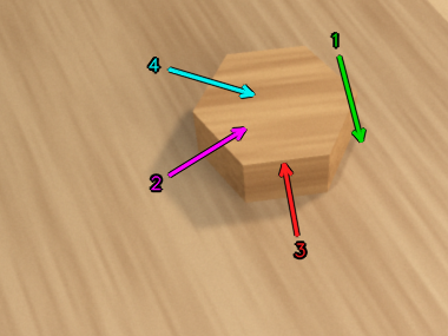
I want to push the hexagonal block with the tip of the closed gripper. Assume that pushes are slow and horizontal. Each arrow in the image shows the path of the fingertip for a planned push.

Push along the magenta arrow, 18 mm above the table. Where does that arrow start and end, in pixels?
From (170, 174) to (243, 129)

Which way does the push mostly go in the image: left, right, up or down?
right

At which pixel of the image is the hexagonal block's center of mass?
(276, 122)

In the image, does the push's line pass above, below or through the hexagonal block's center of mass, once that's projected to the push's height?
Through it

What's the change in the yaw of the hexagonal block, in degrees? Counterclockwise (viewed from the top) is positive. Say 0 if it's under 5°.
0
